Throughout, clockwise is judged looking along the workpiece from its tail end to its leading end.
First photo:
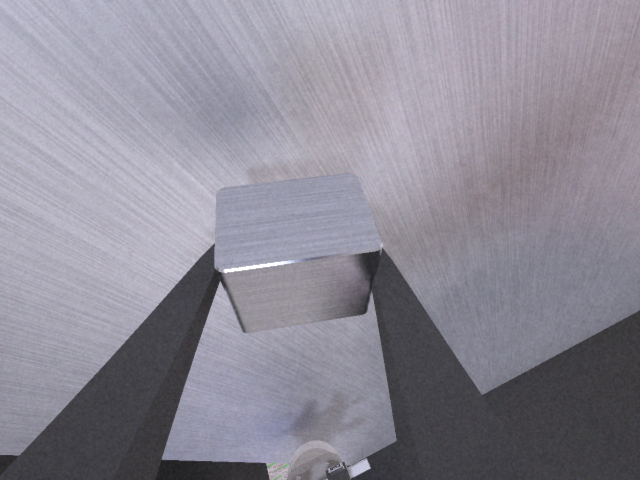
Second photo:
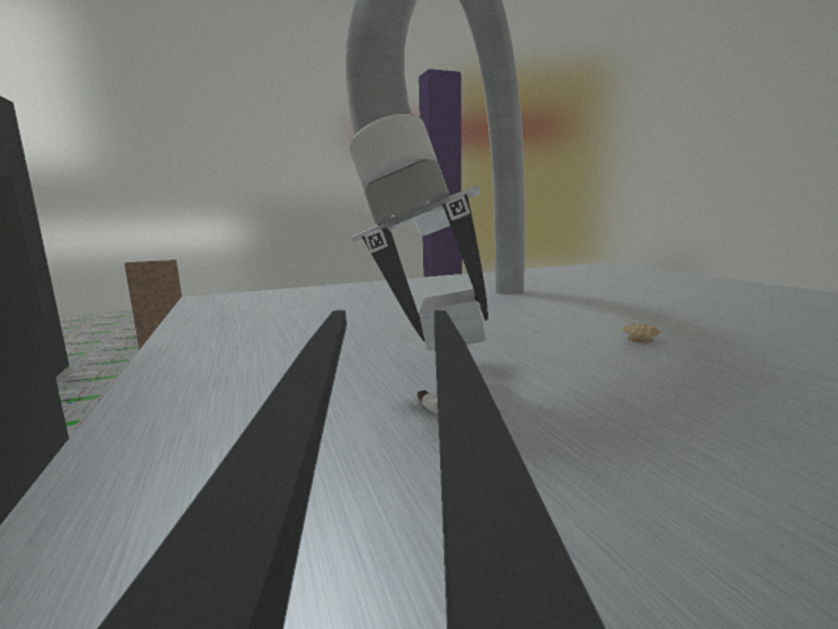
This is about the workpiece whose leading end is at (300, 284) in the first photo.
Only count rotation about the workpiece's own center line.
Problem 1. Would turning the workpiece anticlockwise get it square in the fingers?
No
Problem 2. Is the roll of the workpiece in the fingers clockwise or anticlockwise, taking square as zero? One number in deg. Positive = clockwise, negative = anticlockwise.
-10
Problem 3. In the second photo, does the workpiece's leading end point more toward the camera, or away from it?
Toward
